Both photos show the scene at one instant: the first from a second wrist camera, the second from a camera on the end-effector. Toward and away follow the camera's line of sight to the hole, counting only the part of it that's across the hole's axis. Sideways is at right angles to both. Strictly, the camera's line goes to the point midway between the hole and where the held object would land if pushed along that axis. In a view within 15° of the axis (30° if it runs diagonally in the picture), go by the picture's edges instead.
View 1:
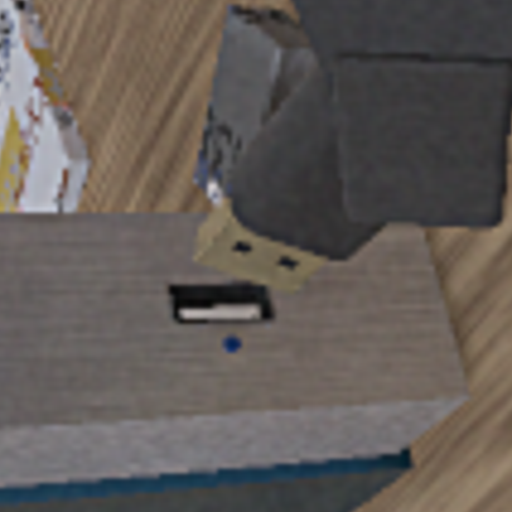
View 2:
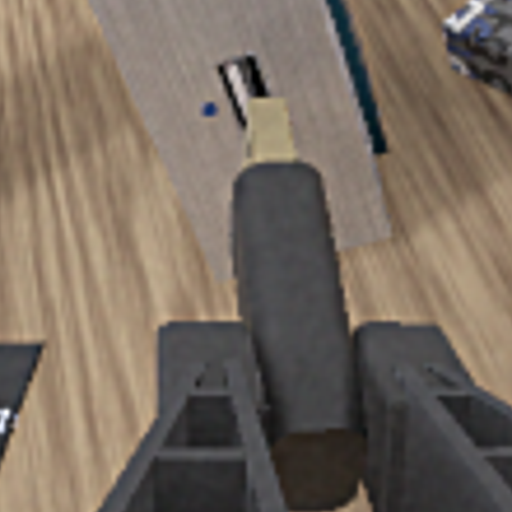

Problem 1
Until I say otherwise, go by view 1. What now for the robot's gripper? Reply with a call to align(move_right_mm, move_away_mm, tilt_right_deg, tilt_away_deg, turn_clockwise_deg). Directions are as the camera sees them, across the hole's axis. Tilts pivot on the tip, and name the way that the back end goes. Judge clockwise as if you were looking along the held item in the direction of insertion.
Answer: align(0.9, -0.6, -2, -2, -20)
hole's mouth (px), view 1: (221, 302)
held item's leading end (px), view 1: (245, 262)
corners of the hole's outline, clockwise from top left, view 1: (168, 285), (266, 283), (274, 320), (176, 323)
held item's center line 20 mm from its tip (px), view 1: (330, 169)
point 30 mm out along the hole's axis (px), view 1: (335, 168)
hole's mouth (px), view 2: (249, 97)
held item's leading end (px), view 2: (263, 135)
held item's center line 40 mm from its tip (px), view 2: (304, 405)
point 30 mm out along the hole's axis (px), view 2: (273, 269)
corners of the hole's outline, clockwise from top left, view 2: (216, 65), (253, 54), (281, 128), (245, 138)
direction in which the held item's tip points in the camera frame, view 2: [-0.05, -0.78, 0.62]
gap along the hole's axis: 8.1 mm
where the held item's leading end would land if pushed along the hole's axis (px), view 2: (257, 94)
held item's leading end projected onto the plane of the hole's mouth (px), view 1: (218, 294)
